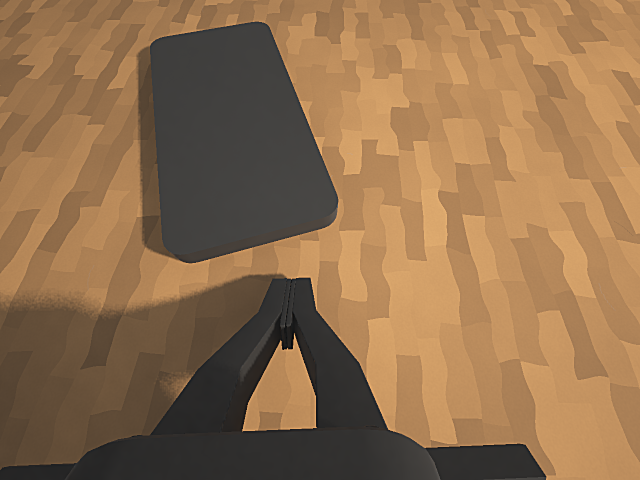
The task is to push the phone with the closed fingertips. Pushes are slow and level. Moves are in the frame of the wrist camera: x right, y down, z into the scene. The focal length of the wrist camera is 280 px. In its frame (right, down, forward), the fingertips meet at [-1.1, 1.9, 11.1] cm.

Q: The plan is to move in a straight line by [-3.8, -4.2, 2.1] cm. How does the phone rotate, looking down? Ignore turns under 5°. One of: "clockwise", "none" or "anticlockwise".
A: clockwise

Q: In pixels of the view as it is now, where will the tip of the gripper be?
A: [215, 192]

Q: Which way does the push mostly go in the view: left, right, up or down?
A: up

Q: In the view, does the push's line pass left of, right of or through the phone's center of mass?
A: Left of it
